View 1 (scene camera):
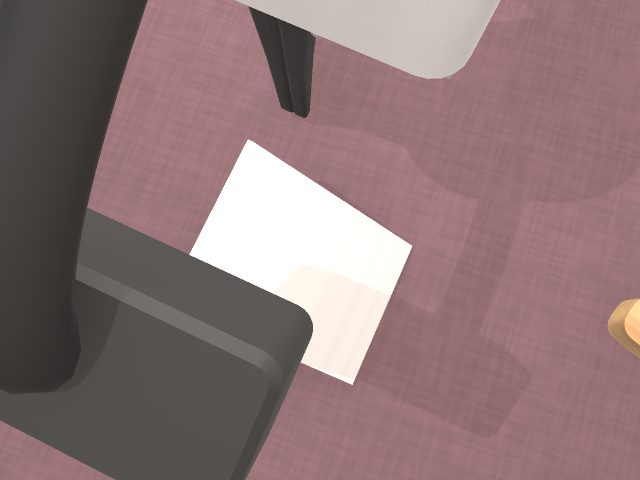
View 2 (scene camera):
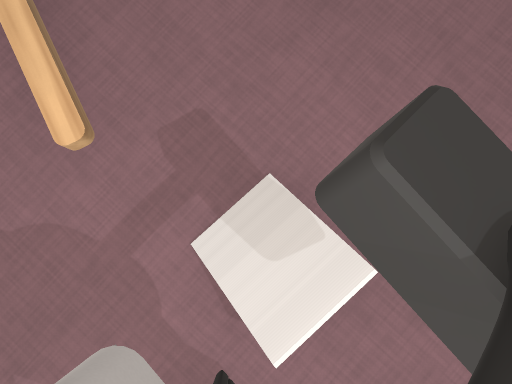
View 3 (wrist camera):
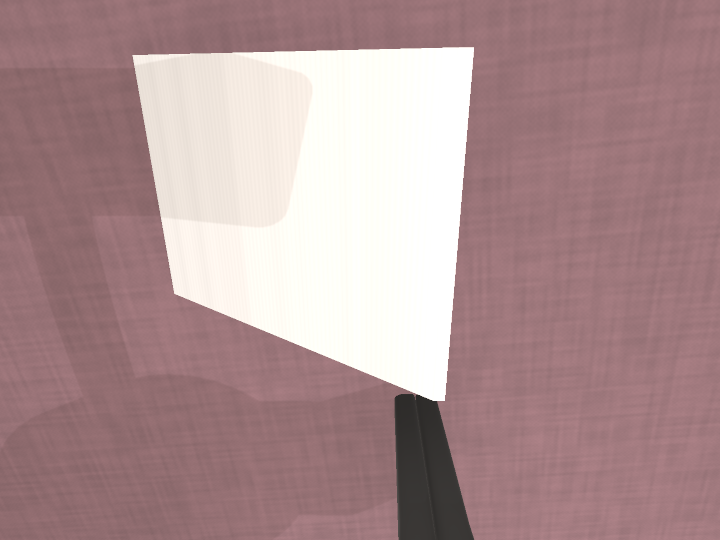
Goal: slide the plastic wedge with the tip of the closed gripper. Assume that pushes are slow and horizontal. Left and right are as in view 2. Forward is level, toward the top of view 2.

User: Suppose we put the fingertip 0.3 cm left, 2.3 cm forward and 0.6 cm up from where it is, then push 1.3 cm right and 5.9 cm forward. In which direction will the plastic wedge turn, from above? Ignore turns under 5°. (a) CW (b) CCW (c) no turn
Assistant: a
